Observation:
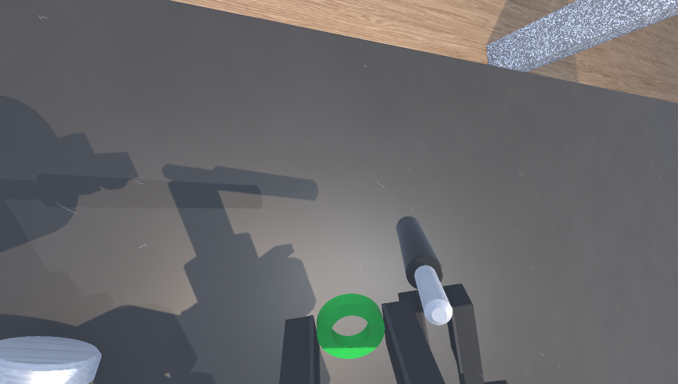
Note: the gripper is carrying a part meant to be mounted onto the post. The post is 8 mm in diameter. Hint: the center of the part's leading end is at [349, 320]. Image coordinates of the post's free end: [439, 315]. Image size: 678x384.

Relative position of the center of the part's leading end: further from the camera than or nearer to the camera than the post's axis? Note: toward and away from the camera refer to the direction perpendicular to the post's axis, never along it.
nearer

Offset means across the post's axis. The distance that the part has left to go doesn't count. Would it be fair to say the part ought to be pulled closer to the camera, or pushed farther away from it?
pushed

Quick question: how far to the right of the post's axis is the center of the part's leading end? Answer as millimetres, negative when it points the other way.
-25

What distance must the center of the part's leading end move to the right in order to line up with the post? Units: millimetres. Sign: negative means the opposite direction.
25

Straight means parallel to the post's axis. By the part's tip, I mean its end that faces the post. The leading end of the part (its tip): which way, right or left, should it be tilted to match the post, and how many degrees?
Right, 10°

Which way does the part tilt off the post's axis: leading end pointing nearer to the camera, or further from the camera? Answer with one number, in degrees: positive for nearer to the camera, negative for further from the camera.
14

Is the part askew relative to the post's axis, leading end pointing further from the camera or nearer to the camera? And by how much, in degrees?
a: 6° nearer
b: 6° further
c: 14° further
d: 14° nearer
d
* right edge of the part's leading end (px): [381, 315]
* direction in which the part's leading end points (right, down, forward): [-0.08, -0.34, 0.94]
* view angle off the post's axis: 28°
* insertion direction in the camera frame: [0.12, -0.13, 0.98]

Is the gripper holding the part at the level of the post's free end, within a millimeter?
no
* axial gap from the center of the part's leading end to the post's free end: 10 mm
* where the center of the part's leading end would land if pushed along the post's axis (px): [352, 303]
